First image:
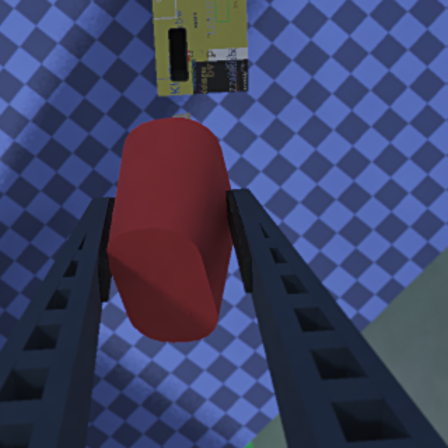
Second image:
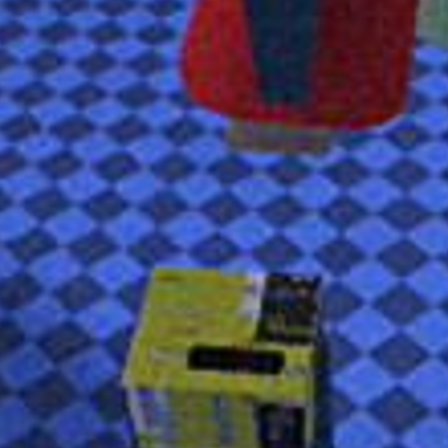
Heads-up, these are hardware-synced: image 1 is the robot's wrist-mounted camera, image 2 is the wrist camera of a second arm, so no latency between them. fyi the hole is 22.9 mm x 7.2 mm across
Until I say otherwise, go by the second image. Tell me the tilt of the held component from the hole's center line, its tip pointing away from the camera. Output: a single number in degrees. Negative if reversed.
11.4
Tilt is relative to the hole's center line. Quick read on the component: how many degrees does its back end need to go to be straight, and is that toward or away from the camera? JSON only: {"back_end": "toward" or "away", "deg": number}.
{"back_end": "away", "deg": 11.4}
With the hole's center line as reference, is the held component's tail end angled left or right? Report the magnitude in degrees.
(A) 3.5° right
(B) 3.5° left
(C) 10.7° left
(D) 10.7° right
D
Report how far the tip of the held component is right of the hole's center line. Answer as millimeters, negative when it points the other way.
13.6
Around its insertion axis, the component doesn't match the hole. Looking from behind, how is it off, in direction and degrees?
Counter-clockwise by 9.8°
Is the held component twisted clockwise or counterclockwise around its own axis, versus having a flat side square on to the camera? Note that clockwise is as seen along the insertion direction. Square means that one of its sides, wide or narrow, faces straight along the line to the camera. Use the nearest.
counterclockwise
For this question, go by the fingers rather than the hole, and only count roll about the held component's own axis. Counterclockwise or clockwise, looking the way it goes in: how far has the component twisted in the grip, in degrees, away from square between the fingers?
counterclockwise, 11.1 degrees
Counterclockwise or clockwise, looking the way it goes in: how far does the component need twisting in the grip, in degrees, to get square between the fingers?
clockwise, 11.1 degrees
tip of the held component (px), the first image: [189, 141]
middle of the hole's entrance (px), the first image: [178, 55]
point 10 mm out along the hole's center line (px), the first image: [179, 59]
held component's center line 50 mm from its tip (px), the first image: [166, 270]
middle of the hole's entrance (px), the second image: [235, 359]
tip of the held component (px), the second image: [277, 143]
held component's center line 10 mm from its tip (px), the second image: [285, 110]
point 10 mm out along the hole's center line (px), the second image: [232, 332]
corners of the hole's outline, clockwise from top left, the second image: [192, 345], [285, 351], [281, 374], [186, 368]
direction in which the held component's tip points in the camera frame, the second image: [-0.16, 0.57, 0.80]
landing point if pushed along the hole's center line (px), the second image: [292, 359]
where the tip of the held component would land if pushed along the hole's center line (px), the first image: [183, 85]
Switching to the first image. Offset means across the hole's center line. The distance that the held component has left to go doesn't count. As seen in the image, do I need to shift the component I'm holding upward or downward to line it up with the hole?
upward
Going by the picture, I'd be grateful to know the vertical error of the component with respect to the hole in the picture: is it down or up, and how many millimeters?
Down, 13.5 mm
